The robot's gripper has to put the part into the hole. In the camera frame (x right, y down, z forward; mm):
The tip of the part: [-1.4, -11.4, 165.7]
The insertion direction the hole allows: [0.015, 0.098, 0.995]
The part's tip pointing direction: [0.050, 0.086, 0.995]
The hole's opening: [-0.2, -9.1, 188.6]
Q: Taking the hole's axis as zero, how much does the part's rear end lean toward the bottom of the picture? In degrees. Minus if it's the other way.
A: 1
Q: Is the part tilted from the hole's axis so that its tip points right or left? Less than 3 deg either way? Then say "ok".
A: ok
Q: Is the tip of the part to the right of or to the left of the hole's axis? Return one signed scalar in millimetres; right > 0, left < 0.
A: -1
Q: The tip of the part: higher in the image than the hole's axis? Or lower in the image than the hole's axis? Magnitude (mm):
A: 0 mm
